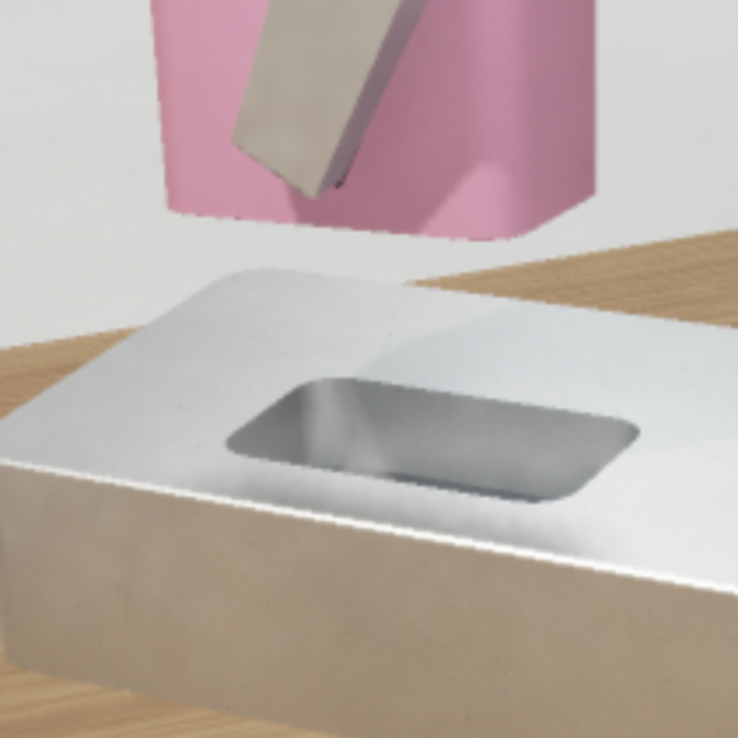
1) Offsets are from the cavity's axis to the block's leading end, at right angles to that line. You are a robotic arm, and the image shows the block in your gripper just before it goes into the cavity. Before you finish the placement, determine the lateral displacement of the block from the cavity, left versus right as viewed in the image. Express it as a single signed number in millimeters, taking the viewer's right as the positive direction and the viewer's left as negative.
-4.8 mm
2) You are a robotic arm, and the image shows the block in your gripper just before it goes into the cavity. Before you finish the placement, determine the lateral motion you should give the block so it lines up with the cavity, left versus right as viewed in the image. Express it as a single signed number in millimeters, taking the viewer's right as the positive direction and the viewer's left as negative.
+4.8 mm
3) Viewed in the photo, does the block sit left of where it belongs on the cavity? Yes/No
Yes
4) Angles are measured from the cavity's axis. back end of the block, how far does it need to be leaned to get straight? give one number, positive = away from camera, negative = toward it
-4°
